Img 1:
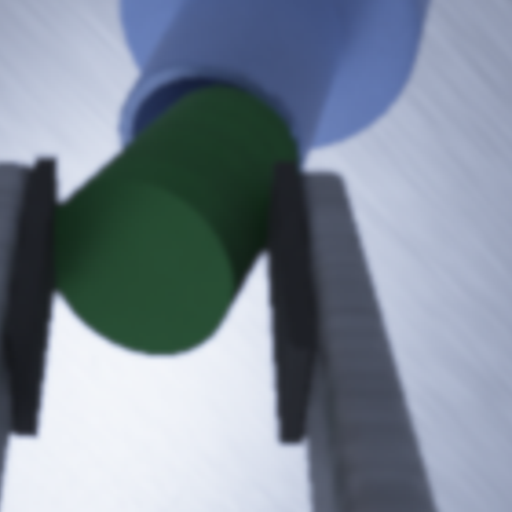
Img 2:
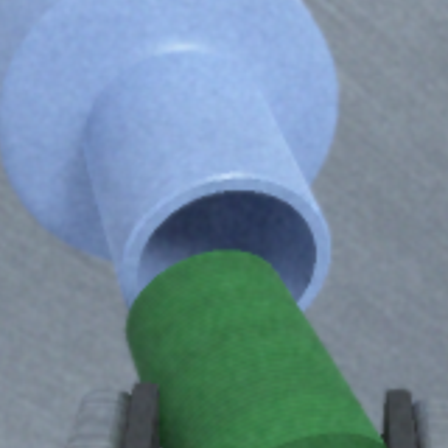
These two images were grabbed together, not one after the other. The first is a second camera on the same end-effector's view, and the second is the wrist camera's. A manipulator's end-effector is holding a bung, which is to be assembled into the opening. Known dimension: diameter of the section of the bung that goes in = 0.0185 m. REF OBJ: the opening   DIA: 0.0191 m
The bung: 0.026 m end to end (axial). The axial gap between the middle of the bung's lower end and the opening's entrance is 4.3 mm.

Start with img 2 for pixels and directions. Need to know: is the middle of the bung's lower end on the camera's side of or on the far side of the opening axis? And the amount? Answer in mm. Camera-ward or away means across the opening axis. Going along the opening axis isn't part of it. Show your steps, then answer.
Img 2: leading end at (205, 314), opening at (227, 268)
Img 1: leading end at (229, 157), opening at (208, 147)
Let g be the gap along the axis, d the offset away from img 2's camera, and s the offset to the right in img 2
s ≈ -3.8 mm
In img 2 it looks 3.5 mm out along the axis: 0.61 g + 0.8 d + 0.02 s = 3.5
In img 1 it looks 0.1 mm out along the axis: 0.6 g - 0.67 d + 0.44 s = 0.1
Solving: g = 4.3 mm, d = 1.2 mm
=> 1.2 mm to the far side
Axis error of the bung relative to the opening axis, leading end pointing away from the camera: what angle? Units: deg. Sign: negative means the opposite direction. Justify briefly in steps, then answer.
If it were straight, the bung would be seen about 39° from end-on
It's seen about 48° from end-on
Its back end leans 48 - 39 = 9° away from the camera, so its leading end points towards the camera
=> -9
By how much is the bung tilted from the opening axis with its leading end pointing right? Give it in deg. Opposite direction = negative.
-4
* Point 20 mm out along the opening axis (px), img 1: (161, 251)
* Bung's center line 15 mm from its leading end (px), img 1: (179, 218)
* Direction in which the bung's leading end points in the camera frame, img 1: [0.37, -0.41, 0.83]
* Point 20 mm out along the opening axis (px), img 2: (274, 390)
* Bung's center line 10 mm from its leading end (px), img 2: (237, 382)
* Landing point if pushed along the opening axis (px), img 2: (196, 289)
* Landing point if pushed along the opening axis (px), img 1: (237, 136)
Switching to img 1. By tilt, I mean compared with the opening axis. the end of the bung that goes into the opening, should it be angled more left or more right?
left
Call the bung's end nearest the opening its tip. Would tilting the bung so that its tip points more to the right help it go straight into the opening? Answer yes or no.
no
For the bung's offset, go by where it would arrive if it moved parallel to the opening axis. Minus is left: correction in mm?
-2.6 mm
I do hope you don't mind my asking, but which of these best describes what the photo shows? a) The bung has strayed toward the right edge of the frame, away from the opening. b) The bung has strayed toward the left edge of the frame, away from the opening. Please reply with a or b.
a
